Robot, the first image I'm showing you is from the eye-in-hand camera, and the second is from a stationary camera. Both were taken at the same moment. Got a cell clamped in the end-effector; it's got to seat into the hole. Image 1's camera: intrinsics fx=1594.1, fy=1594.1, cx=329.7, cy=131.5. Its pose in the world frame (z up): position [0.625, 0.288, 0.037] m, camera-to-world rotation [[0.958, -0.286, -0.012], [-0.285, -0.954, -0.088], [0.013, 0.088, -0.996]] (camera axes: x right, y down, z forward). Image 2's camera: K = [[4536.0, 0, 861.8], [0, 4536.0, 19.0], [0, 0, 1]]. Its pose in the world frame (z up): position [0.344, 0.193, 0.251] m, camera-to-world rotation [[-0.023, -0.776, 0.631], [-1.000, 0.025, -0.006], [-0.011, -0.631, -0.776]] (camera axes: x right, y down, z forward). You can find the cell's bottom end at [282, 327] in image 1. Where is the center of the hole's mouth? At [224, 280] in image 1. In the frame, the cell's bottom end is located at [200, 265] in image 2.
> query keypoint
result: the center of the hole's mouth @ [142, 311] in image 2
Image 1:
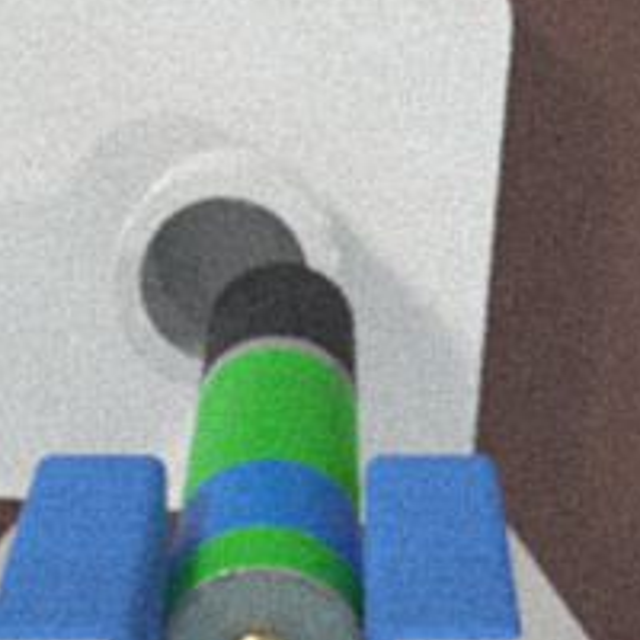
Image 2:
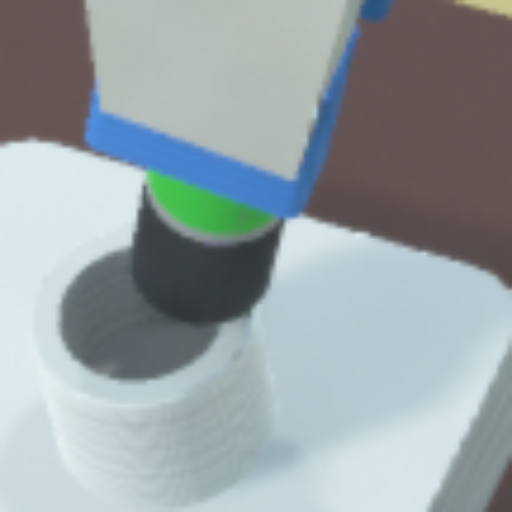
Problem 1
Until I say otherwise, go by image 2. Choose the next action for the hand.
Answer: Tilt the cell's tail end 12.1° left and 8.2° farther from the camera, pivoting on its tip. Shift the cell 6.6 mm left and 2.8 mm closer to the camera. Then guide it straight in.
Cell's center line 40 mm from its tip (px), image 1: [267, 570]
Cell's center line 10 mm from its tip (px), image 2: [212, 213]
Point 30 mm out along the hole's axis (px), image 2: [99, 128]
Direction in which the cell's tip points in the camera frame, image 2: [-0.23, 0.55, 0.80]
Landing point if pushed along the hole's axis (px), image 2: [202, 275]
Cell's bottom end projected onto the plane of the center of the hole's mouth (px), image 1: [282, 323]
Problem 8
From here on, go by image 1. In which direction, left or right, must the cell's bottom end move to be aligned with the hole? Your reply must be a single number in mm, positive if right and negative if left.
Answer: -5.8
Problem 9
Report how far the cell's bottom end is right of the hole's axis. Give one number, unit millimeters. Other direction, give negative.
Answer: +5.8
